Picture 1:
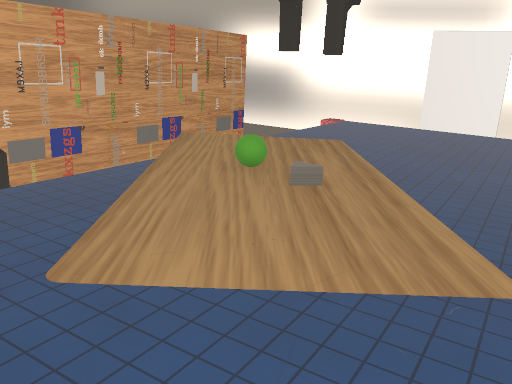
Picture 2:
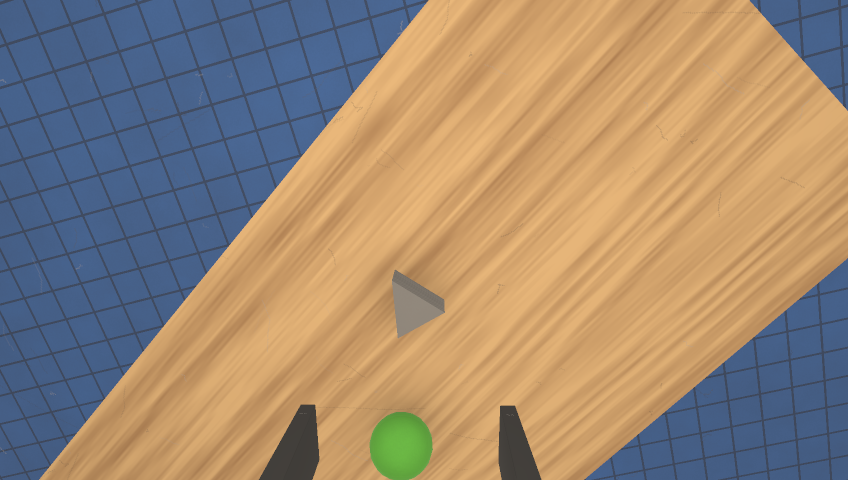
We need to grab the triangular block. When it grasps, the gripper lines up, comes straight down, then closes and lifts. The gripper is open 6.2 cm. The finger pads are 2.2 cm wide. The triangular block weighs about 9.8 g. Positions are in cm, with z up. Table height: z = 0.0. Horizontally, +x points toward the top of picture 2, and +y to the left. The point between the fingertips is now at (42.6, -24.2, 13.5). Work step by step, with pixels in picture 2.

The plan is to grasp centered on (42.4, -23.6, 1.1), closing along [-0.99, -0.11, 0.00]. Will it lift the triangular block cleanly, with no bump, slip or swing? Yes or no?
Open fingertips: (403, 253) and (415, 349)
Their height above the table: 1.1 cm
Way in: clear.
The fingers overlap it by 1.0 cm from their tips.
Width at the pads: 3.5 cm
Once gripped, the pads press on it head-on.
Weight: about 9.8 g
Center of mass: (412, 304), 0.3 cm horizontally from the middle of where it's gripped
The pads can hold that.
Answer: Yes
